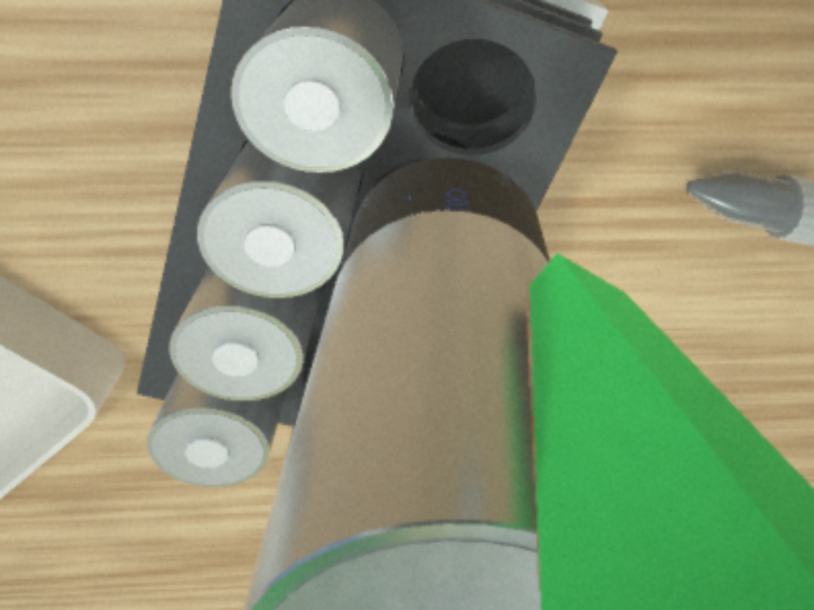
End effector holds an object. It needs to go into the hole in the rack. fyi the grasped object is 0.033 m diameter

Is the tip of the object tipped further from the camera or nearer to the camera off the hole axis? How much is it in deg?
further, 4 degrees
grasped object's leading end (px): [447, 242]
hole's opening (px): [473, 99]
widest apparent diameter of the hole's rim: 127 px
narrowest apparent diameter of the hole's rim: 115 px
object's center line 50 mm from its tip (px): [446, 529]
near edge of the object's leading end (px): [440, 156]
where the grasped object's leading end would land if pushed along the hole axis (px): [445, 101]
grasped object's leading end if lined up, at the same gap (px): [490, 239]
